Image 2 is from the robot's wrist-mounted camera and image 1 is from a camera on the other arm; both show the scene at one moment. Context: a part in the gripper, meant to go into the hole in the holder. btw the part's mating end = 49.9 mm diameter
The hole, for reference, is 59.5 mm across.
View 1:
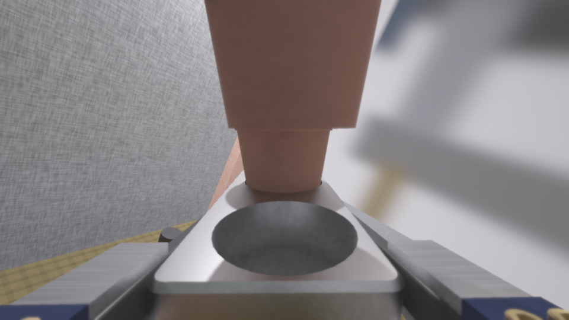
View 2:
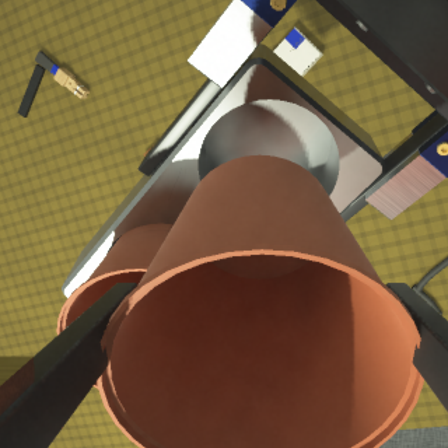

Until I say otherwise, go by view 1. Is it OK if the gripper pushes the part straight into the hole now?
Yes. It's lined up and straight, so push it straight in.
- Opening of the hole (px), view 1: (284,226)
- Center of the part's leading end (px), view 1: (291,127)
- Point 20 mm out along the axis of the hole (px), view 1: (284,181)
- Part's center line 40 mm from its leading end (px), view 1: (291,20)
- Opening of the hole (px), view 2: (268,168)
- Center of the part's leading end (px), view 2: (259,221)
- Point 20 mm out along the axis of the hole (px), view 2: (269,190)
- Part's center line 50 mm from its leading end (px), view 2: (260,325)
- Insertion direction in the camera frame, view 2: [-0.01, -0.45, 0.89]
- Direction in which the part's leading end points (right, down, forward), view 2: [-0.02, -0.45, 0.89]
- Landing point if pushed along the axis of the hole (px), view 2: (259,169)
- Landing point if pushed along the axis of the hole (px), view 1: (290,222)

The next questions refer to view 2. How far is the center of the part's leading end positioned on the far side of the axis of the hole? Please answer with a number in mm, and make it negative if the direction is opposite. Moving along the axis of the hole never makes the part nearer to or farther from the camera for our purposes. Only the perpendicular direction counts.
0.5

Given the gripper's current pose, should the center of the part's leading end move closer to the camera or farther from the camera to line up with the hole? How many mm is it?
Closer, 0.5 mm
